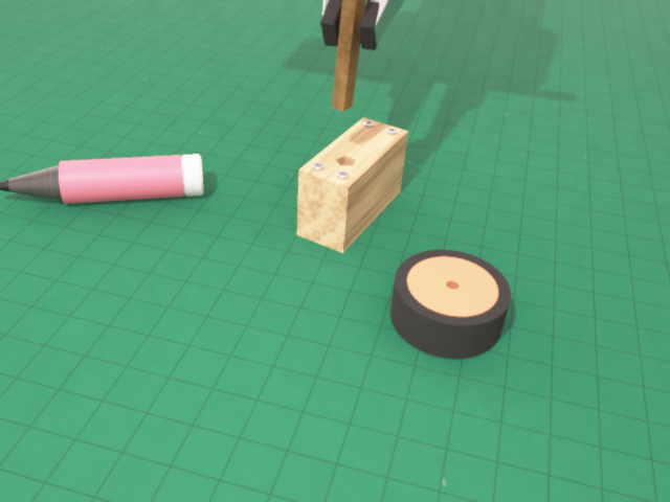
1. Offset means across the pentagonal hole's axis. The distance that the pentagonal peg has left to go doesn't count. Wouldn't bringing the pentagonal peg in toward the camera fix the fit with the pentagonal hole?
Yes
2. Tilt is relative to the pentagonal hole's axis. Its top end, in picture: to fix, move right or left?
left
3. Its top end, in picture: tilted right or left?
right
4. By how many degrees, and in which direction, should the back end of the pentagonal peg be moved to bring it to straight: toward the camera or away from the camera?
7°, away from the camera
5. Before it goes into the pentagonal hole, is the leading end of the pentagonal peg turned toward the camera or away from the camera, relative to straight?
away
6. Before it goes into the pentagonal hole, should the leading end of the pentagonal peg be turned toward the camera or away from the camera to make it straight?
toward
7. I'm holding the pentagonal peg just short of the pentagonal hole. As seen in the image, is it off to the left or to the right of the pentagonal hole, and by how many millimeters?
To the left, 3.5 mm
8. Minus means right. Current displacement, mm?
3.5 mm
